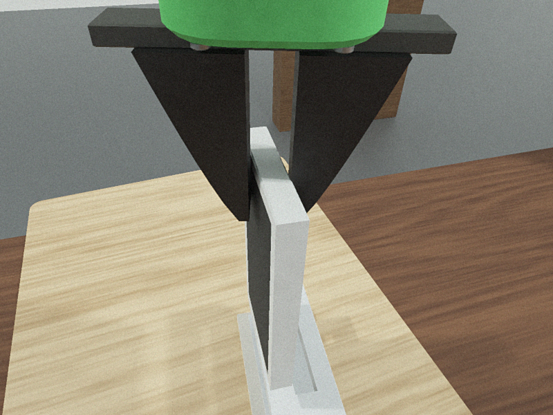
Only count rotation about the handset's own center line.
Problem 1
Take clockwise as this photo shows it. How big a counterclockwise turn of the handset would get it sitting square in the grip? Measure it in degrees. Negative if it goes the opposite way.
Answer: -14

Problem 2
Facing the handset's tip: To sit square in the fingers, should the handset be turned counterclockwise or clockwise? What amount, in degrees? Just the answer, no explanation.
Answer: Counterclockwise, 14°
